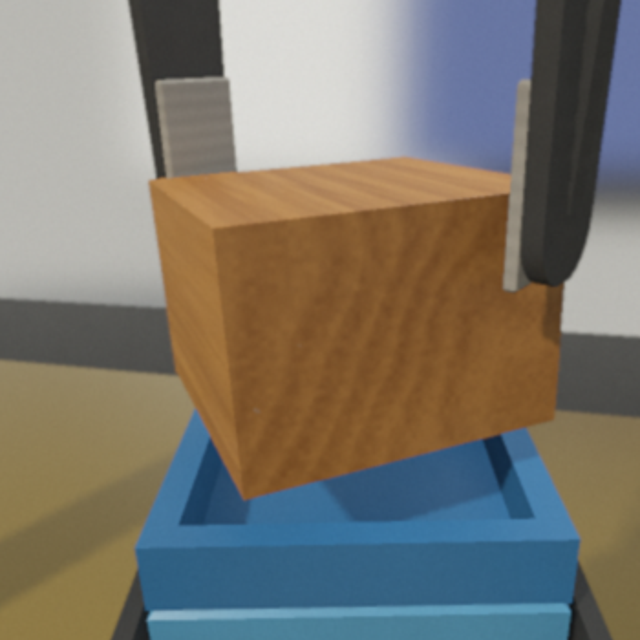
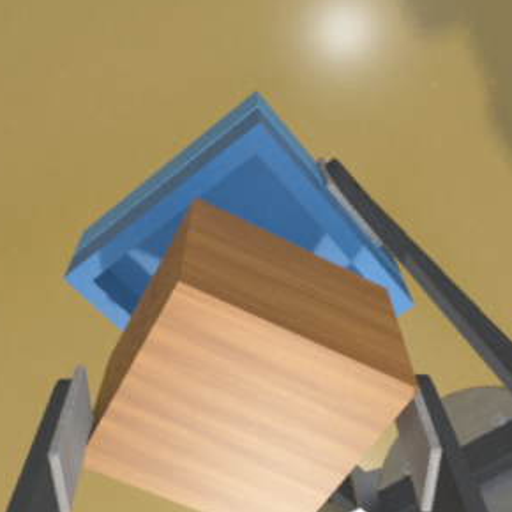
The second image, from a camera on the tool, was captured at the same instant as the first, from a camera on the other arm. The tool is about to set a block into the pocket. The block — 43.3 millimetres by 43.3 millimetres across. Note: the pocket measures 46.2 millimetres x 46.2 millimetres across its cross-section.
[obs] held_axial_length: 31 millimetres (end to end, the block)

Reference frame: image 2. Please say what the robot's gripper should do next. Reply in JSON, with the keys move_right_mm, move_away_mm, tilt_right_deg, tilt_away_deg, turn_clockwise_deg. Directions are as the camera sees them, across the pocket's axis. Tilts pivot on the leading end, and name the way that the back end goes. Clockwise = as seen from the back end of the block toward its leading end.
{"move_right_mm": -0.4, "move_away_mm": -2.6, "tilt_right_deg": 2, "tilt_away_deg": 0, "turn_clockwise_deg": 23}

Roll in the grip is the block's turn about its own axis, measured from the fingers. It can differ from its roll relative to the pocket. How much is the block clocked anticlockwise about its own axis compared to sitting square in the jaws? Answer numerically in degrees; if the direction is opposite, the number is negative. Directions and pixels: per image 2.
-28.3

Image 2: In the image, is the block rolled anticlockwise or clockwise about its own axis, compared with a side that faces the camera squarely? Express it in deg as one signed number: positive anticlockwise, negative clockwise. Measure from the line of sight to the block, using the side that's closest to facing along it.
-26.0
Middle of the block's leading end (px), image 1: (345, 393)
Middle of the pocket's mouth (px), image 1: (354, 434)
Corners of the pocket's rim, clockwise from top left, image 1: (231, 376), (475, 371), (535, 518), (177, 525)
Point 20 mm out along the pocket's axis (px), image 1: (351, 315)
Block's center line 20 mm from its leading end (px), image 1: (339, 263)
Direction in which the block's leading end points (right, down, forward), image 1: [0.04, 0.92, 0.38]
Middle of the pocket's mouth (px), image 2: (240, 292)
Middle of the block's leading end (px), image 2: (243, 323)
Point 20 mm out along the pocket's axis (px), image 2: (241, 347)
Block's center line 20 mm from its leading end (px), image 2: (241, 385)
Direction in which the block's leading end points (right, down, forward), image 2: [0.04, -0.47, 0.88]
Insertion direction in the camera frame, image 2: [0.01, -0.48, 0.88]
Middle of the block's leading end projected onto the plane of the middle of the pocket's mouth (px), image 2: (242, 301)
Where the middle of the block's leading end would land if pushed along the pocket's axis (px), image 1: (346, 441)
